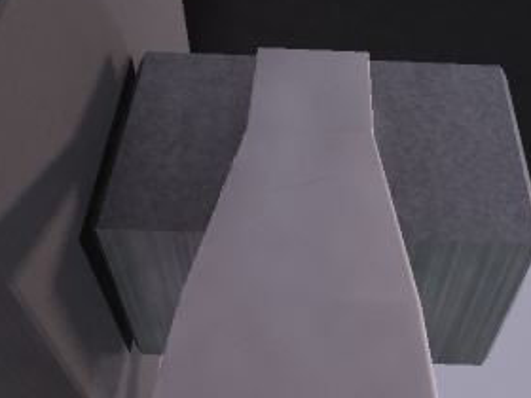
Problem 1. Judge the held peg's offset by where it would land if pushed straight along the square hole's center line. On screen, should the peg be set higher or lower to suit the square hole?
lower
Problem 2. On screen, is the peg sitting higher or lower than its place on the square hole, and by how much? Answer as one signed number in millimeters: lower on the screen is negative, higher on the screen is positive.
+0.7 mm
